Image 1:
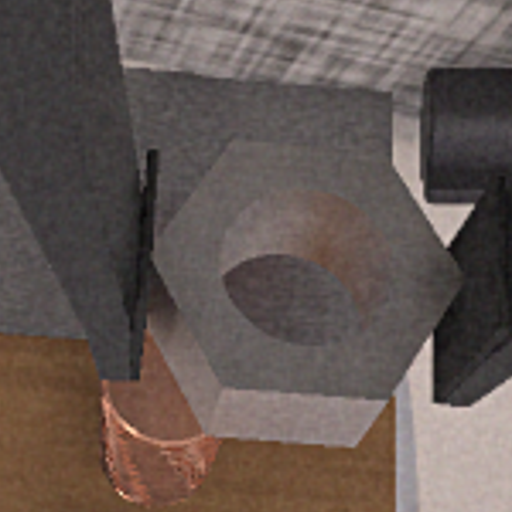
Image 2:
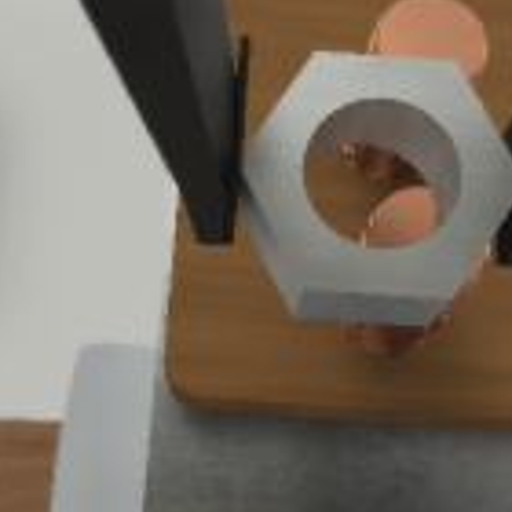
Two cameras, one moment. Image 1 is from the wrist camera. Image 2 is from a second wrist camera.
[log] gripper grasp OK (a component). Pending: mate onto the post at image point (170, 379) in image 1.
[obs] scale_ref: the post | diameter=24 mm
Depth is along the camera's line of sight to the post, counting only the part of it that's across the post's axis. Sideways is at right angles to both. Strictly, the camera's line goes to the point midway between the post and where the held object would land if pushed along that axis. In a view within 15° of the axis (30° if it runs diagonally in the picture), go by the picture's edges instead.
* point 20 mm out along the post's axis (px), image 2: (454, 204)
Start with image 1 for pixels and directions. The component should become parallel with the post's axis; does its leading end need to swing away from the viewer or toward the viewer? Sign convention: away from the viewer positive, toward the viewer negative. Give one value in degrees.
2.9
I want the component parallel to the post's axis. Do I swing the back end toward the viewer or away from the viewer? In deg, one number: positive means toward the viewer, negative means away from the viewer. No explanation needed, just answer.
2.9
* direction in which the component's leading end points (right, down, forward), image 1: [-0.06, 0.36, 0.93]
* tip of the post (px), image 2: (429, 240)
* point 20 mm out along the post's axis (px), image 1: (179, 339)
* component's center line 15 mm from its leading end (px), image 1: (300, 282)
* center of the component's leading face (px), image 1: (283, 324)
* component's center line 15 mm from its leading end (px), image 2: (376, 183)
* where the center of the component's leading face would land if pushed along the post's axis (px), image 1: (264, 369)
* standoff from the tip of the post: 21.4 mm
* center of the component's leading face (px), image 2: (363, 211)
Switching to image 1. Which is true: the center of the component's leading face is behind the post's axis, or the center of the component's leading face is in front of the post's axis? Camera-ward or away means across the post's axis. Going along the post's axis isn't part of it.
behind
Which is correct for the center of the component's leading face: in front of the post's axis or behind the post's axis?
behind
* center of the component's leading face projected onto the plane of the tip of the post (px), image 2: (346, 250)
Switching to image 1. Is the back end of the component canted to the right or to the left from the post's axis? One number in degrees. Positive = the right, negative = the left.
0.1
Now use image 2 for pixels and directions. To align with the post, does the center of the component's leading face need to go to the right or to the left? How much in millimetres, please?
12.8 mm right
